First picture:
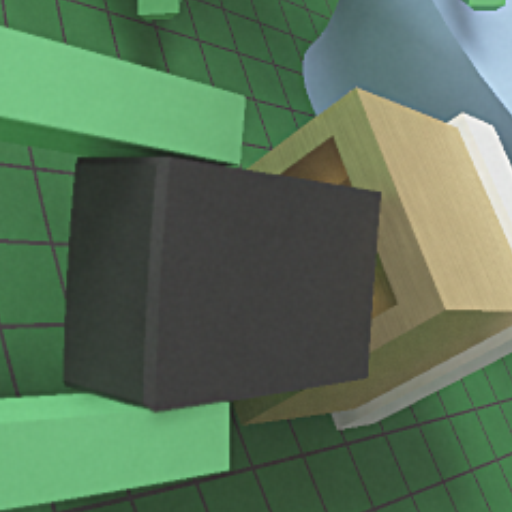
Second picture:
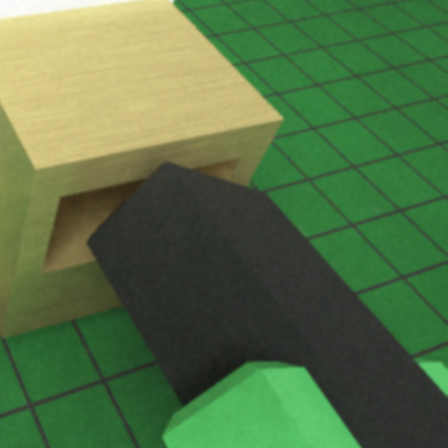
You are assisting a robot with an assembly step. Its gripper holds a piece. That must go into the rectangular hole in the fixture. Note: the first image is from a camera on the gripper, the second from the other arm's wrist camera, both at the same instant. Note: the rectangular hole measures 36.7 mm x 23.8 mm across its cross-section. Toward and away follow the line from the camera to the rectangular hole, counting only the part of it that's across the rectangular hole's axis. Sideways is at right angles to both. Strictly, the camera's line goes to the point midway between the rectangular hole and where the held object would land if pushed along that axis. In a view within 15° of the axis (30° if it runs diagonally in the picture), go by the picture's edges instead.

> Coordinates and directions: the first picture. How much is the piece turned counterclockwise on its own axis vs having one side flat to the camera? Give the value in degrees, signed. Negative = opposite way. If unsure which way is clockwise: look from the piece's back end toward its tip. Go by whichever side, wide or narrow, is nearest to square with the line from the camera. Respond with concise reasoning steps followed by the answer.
Across its tip, its midline runs from (325, 363) to (337, 196)
Square to the camera, that would run from (331, 364) to (332, 196)
So it's rolled about 5° clockwise
Final answer: -5
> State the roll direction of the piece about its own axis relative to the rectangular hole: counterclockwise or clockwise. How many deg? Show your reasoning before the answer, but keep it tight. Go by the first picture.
Across its tip, its midline runs from (325, 363) to (337, 196)
Matched to the rectangular hole, that would run from (362, 357) to (302, 207)
So it's rolled about 32° clockwise
Final answer: clockwise, 32°
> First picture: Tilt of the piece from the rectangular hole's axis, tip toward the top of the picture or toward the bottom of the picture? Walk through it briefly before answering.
Tip at (331, 280)
50 mm back along its center line: (132, 279)
If it were straight, that would be at (129, 266)
The difference has a component of 12.0 px toward the bottom of the picture
At about 6.87 px/mm, that's 12.0 / 6.87 = 1.7 mm
Its back end leans asin(1.7 / 50) = 2° that way, so its tip points toward the top of the picture
Final answer: up
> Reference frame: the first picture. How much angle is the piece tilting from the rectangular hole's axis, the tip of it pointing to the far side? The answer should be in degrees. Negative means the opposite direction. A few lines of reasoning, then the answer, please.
If it were straight, the piece would be seen about 38° from end-on
It's seen about 36° from end-on
Its back end leans 38 - 36 = 2° to the near side, so its tip points to the far side
Final answer: +2
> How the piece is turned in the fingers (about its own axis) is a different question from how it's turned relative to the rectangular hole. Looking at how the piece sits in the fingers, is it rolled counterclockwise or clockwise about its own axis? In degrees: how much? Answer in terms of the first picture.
clockwise, 3°
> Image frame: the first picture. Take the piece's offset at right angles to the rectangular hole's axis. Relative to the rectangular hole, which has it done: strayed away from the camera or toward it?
toward
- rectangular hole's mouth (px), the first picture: (319, 245)
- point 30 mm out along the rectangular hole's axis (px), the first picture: (210, 232)
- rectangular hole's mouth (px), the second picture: (137, 217)
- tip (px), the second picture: (176, 211)
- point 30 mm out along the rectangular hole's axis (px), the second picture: (228, 362)
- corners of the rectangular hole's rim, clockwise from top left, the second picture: (60, 196), (241, 157), (200, 234), (40, 274)
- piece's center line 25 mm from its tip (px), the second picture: (260, 324)
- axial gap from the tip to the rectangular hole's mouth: 0.9 mm
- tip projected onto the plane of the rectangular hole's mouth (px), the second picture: (173, 208)
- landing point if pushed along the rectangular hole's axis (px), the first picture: (334, 280)
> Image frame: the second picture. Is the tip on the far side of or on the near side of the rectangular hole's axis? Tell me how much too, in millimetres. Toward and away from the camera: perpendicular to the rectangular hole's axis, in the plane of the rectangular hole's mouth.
far side, 4.0 mm
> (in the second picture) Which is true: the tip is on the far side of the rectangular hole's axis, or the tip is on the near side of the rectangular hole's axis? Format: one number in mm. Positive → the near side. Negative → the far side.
-4.0
